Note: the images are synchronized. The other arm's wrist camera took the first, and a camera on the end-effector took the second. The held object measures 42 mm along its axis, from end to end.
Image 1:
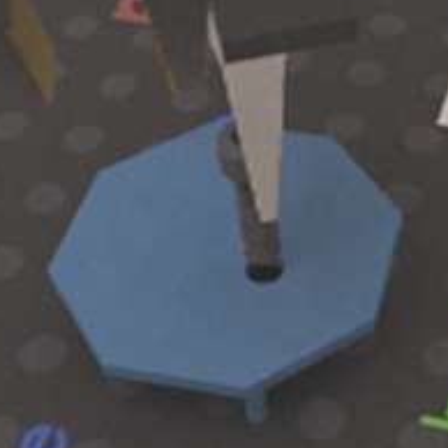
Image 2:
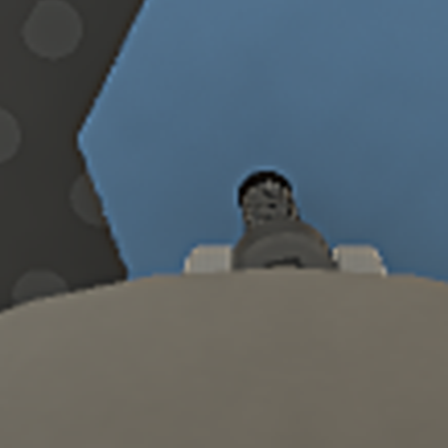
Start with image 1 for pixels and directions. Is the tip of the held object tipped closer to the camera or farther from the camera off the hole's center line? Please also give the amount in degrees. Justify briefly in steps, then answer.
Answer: If it were straight, the held object would be seen about 41° from end-on
It's seen about 41° from end-on
Its back end leans 41 - 41 = 0°
=> 0 degrees
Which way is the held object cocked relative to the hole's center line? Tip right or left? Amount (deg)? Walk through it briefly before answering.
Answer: Tip at (262, 251)
10 mm back along its center line: (259, 225)
If it were straight, that would be at (259, 225)
The difference has a component of 0.1 px left
At about 3.94 px/mm, that's 0.1 / 3.94 = 0.0 mm
Its back end leans asin(0.0 / 10) = 0° that way
=> 0 degrees
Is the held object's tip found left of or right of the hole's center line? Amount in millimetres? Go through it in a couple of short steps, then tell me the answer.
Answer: Tip at (262, 251), hole at (264, 268)
Gap along the axis ≈ 6.8 mm
Pushed straight in, it lands at (265, 268)
Its miss has a component of 0.2 px right
Scale that way ≈ 3.81 px/mm
Offset = 0.2 / 3.81 = 0.1 mm
=> Right, 0.1 mm
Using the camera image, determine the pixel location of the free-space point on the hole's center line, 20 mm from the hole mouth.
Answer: (258, 217)
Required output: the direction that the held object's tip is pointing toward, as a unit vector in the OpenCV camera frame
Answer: [0.03, 0.77, 0.64]
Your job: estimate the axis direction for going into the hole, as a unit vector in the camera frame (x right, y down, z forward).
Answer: [0.03, 0.77, 0.64]
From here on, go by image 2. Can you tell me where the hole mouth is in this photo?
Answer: (265, 196)
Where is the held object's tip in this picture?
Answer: (268, 206)
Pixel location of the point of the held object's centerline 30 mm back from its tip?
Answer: (280, 258)
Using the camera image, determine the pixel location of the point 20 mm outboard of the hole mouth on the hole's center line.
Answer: (272, 227)
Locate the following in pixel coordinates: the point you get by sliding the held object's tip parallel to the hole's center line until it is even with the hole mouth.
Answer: (265, 197)
